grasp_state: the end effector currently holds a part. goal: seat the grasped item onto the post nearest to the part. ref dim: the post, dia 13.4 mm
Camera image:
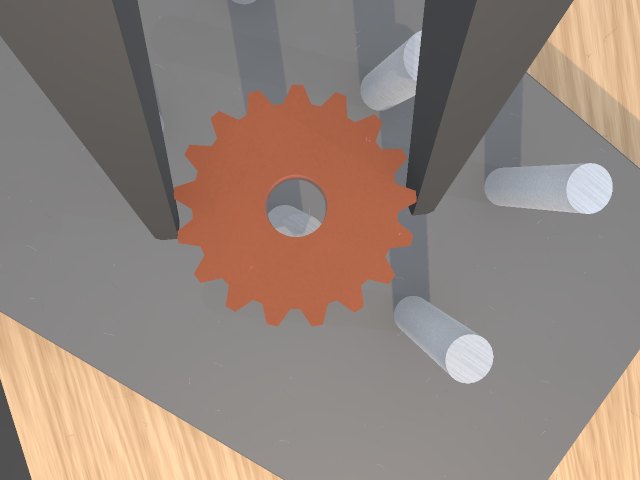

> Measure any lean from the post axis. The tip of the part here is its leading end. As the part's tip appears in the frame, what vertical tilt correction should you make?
Tip tilted up
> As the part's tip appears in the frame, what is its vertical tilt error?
Tip tilted down
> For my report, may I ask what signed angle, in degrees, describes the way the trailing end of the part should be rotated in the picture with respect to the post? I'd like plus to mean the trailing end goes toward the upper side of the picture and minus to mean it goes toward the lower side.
-7°
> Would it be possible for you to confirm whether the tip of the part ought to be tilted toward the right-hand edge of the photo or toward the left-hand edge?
It ought to be tilted toward the left-hand edge.
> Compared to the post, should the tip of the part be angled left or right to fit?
Left.
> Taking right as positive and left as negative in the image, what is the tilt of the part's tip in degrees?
6°
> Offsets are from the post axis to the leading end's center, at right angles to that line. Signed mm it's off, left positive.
1 mm
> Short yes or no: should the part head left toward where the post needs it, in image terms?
No
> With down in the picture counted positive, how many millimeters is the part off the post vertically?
-8 mm
